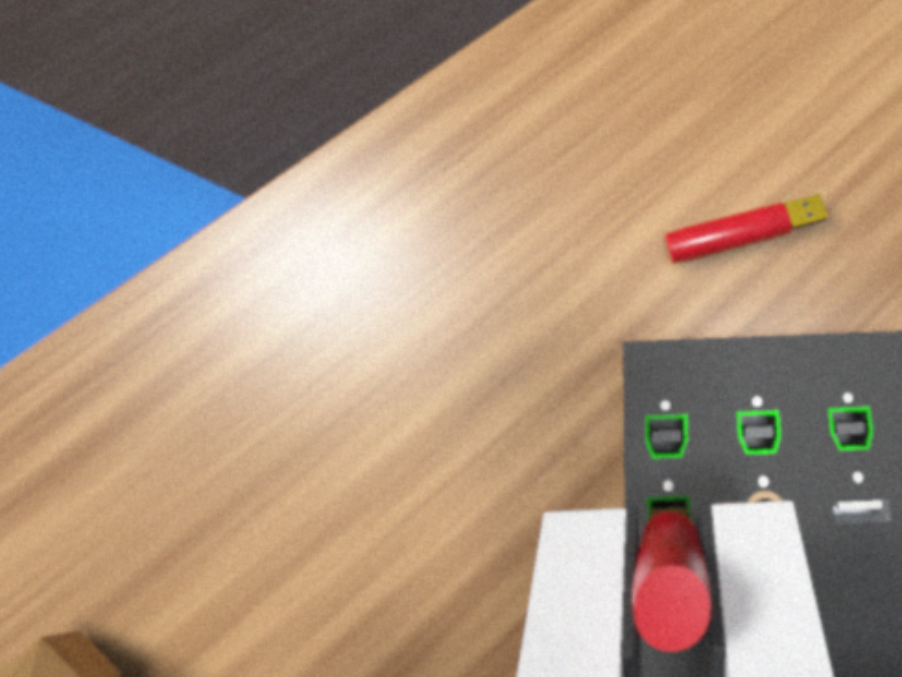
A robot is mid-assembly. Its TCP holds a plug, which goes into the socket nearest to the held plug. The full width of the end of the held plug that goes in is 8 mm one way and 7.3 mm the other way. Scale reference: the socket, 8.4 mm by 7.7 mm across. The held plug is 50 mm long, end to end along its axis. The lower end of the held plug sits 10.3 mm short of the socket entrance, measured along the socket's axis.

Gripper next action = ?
It's lined up and straight, so push it straight in.
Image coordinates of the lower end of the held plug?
(669, 528)
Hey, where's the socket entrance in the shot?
(669, 519)
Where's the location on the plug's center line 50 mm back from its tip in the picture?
(671, 606)
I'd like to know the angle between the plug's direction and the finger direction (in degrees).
45°
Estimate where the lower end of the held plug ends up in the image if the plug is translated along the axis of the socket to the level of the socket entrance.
(669, 519)
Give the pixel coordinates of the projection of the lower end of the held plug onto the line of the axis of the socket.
(669, 528)
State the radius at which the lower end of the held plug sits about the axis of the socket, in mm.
0.0 mm
